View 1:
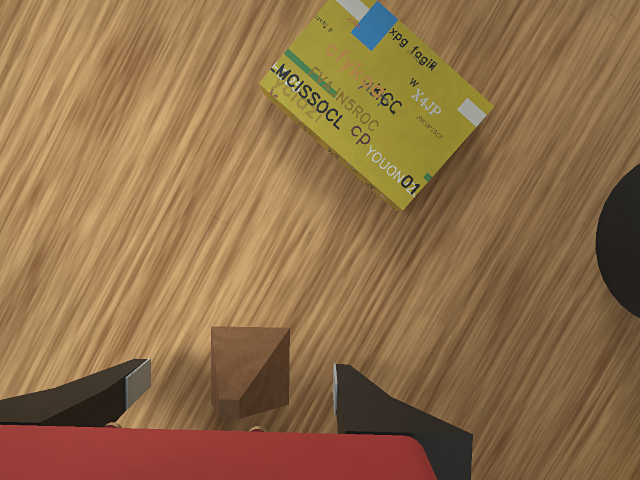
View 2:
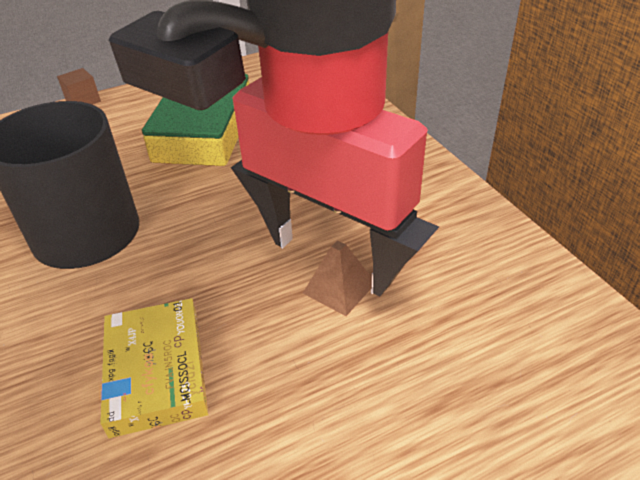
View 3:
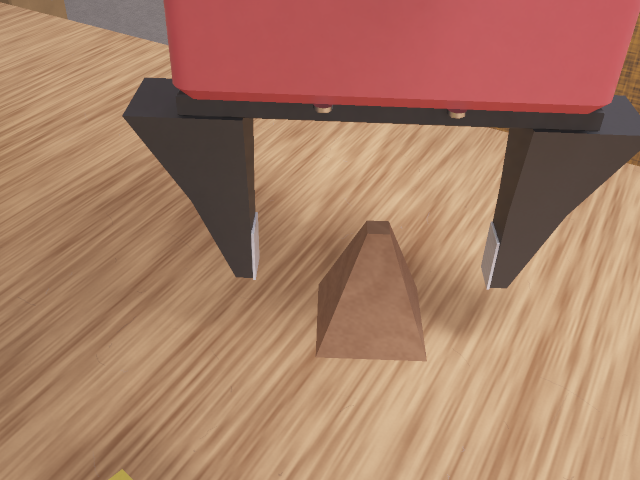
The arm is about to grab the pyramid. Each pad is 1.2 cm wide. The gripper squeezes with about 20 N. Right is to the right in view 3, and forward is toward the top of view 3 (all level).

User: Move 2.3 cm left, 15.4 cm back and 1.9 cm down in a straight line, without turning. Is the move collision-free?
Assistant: No.
